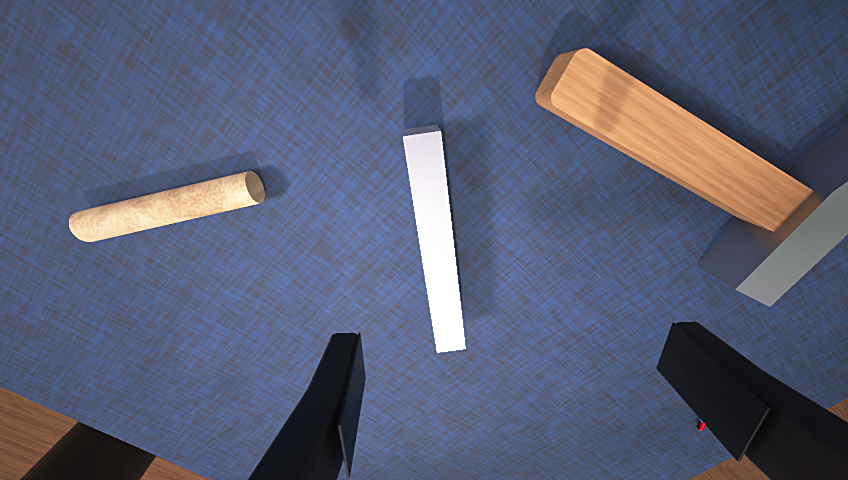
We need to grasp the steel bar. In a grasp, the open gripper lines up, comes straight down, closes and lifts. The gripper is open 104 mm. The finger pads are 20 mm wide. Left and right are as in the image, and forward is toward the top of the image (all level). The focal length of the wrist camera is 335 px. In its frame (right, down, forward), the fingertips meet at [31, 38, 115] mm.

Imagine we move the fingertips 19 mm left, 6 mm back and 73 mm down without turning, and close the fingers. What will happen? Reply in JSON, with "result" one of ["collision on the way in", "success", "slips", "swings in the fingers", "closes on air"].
{"result": "closes on air"}

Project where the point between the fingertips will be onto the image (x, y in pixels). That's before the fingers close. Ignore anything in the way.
[441, 265]

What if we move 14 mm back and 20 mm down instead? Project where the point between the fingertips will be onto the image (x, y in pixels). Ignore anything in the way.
[497, 342]

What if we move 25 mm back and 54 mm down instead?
[481, 313]

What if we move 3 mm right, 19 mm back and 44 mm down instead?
[491, 317]

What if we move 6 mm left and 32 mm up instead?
[528, 440]

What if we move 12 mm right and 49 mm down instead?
[511, 277]

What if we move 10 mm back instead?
[512, 372]

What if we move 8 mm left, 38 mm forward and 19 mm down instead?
[490, 228]

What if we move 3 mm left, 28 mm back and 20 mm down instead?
[489, 368]
